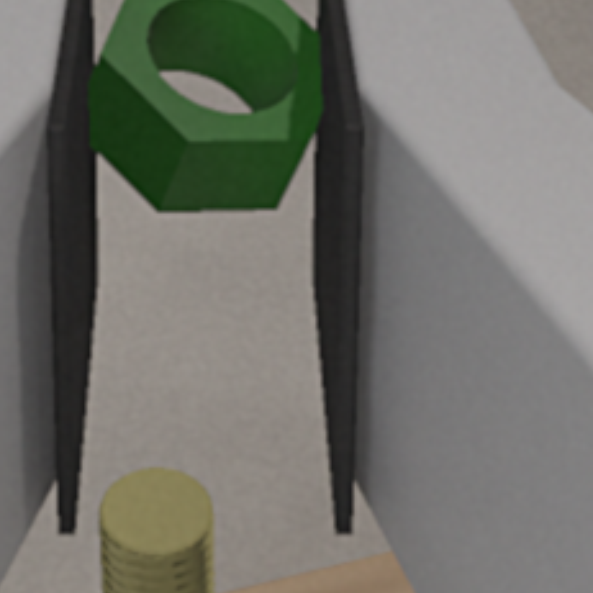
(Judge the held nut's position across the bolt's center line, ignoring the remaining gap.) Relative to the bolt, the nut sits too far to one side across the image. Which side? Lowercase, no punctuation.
right

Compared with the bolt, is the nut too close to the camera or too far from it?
Too far

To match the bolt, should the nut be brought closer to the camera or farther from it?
Closer

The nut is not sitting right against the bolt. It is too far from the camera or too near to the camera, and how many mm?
Too far from the camera, by 0.6 mm.

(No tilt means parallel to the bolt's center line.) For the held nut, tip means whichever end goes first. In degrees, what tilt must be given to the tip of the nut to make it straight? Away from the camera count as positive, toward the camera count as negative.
-8.3°

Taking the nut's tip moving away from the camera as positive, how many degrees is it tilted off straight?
8.3°

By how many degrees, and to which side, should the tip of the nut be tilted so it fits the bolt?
16.2° to the right

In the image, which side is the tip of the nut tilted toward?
Left

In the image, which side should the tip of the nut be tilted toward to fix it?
Right
